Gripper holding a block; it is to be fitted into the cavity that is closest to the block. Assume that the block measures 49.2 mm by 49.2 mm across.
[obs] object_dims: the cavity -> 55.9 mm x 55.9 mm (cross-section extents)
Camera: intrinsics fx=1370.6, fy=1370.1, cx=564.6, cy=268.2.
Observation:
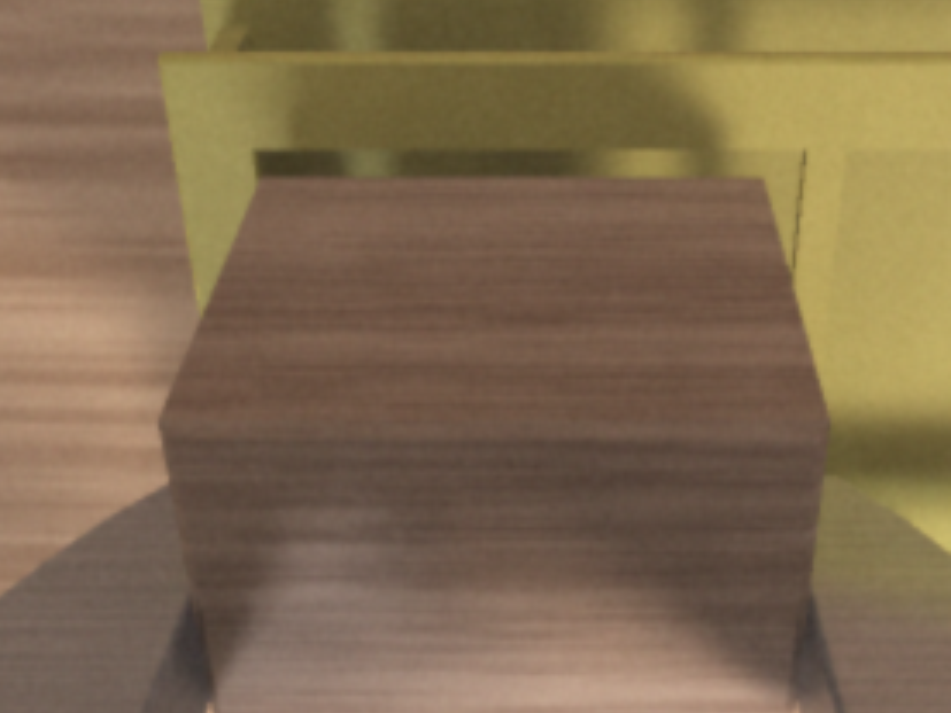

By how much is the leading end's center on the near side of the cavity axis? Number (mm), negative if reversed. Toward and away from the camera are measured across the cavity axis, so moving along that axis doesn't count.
2.7
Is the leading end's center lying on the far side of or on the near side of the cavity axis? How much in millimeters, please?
2.7 mm to the near side
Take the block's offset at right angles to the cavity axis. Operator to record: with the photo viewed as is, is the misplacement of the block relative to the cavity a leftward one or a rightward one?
Leftward
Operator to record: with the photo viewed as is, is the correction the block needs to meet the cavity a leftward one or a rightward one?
Rightward
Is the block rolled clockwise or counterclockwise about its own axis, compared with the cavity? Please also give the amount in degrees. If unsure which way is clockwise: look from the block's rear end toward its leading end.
0°
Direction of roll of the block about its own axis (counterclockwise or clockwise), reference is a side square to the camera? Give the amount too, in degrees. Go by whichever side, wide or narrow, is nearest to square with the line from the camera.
3° counterclockwise
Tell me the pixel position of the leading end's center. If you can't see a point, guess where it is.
(516, 377)
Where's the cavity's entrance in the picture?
(532, 376)
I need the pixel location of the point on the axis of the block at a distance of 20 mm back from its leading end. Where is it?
(510, 499)
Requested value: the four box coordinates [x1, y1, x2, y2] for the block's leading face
[273, 181, 751, 544]
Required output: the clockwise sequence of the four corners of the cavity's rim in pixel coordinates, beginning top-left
(252, 149), (807, 149), (765, 564), (305, 564)
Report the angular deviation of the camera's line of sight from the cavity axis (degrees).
35
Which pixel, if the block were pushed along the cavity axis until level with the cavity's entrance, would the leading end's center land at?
(518, 355)
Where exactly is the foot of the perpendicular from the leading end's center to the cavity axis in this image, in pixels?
(532, 399)
